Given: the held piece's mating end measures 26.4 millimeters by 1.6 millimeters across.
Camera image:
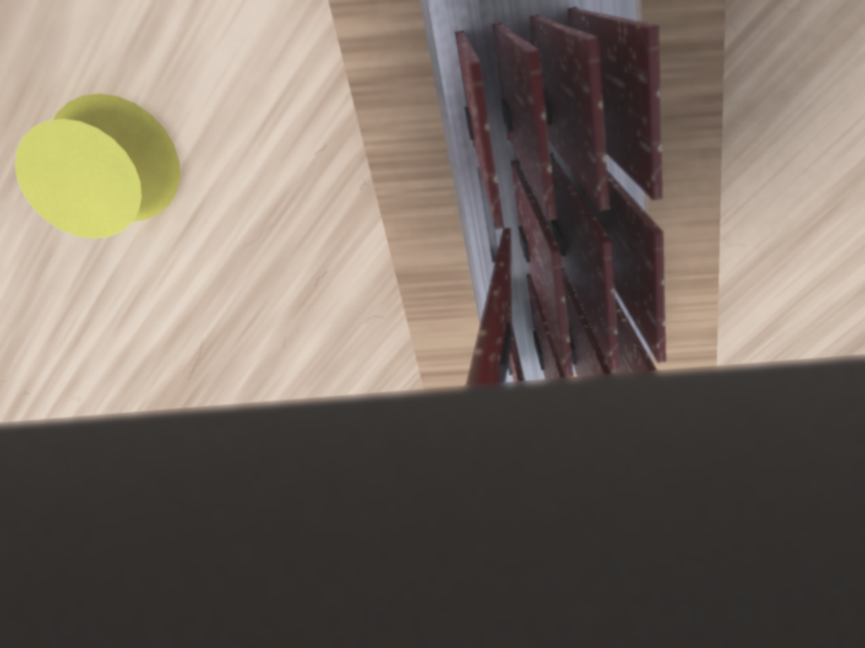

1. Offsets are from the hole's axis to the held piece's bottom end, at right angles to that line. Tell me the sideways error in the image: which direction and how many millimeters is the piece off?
Right, 0.6 mm

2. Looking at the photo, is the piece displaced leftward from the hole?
No

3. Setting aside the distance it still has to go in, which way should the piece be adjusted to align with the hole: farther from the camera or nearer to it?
Nearer

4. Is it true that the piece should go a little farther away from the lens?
No

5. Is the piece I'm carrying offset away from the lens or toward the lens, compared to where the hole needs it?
It's offset away from the lens.

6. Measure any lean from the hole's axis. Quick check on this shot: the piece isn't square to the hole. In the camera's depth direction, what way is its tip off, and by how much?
Toward the camera, 5°

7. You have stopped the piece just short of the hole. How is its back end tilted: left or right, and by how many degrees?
Left, 13°

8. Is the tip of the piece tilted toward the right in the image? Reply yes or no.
yes

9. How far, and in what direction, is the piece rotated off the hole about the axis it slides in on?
7 degrees clockwise
